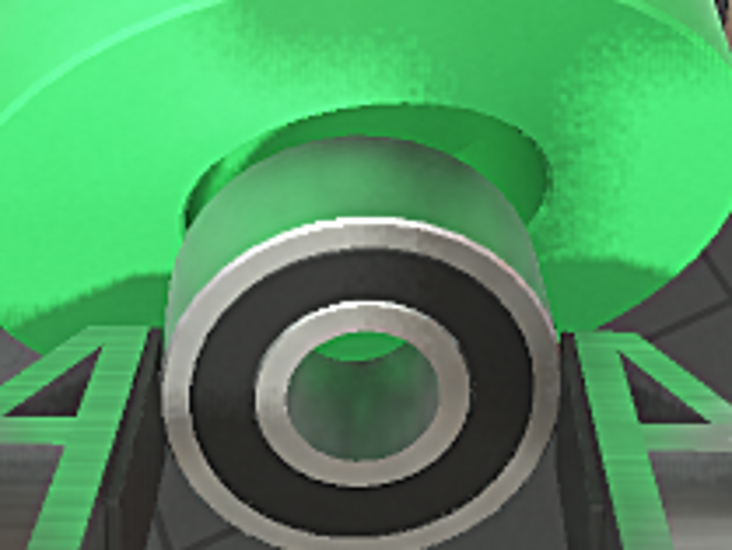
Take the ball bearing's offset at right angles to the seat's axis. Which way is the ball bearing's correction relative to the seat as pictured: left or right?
Right

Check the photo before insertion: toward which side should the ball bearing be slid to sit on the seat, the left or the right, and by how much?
The right, 1.9 mm

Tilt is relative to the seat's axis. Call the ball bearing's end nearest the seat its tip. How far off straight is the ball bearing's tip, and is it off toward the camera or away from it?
28°, away from the camera

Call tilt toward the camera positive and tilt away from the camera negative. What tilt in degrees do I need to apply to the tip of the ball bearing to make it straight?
+28°

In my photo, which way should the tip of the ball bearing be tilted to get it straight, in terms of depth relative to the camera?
Toward the camera

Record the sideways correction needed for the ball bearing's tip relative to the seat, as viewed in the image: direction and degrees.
Left, 2°
